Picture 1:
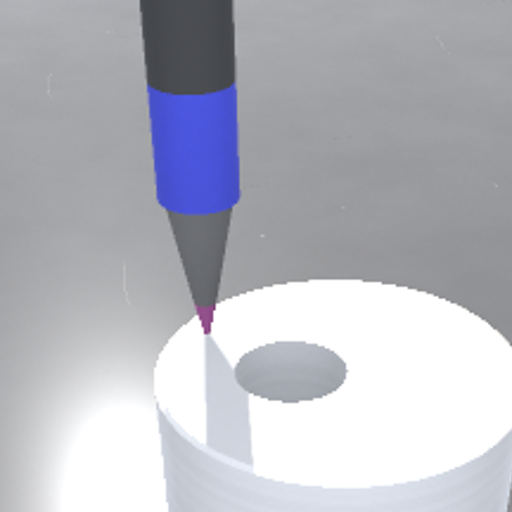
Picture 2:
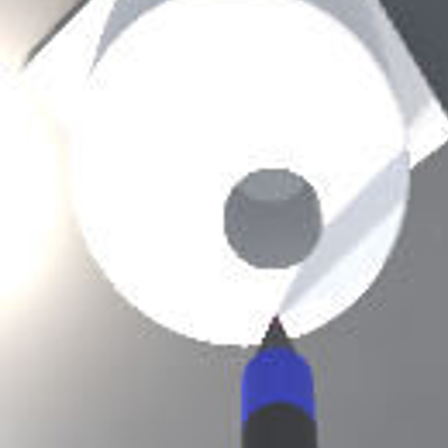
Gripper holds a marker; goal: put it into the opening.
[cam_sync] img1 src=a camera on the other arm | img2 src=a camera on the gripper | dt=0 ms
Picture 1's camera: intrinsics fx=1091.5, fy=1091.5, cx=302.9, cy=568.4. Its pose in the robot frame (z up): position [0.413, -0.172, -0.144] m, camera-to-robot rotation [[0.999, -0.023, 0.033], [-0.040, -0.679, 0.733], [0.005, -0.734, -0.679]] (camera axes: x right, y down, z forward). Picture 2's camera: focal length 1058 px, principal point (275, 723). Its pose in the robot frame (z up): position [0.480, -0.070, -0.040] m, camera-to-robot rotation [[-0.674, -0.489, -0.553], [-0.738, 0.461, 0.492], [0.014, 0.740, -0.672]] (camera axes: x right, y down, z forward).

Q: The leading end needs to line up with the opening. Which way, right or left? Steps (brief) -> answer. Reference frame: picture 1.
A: Leading end at (207, 332), opening at (291, 370)
Gap along the axis ≈ 0.1 mm
Pushed straight in, it lands at (207, 333)
Its miss has a component of 82.6 px left
Scale that way ≈ 5.86 px/mm
Offset = 82.6 / 5.86 = 14.1 mm
Final answer: Right
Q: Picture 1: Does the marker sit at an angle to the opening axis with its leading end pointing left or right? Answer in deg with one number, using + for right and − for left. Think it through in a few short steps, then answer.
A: Leading end at (207, 332)
30 mm back along its center line: (196, 163)
If it were straight, that would be at (196, 163)
The difference has a component of 0.0 px left
At about 6.43 px/mm, that's 0.0 / 6.43 = 0.0 mm
Its rear end leans asin(0.0 / 30) = 0° that way
Final answer: 0
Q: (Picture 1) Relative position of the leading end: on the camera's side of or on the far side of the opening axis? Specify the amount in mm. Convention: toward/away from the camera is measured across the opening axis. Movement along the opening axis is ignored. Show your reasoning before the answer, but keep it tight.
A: Picture 1: leading end at (207, 332), opening at (291, 370)
Picture 2: leading end at (275, 317), opening at (272, 220)
Let g be the gap along the axis, d the offset away from picture 1's camera, and s the offset to the right in picture 1
s ≈ -14.1 mm
In picture 1 it looks 6.5 mm out along the axis: 0.84 g + 0.54 d + 0.02 s = 6.5
In picture 2 it looks 0.0 mm across the axis (right is positive): -0.75 d - 0.66 s = 0.0
Solving: g = 0.1 mm, d = 12.4 mm
Final answer: 12.4 mm to the far side
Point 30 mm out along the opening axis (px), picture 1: (290, 196)
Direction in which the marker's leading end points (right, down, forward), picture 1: [-0.01, 0.73, 0.68]
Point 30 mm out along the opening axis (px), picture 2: (275, 295)
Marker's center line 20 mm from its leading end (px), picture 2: (277, 368)
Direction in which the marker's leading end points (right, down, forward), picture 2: [-0.01, -0.74, 0.67]
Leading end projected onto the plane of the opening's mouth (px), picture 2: (275, 317)
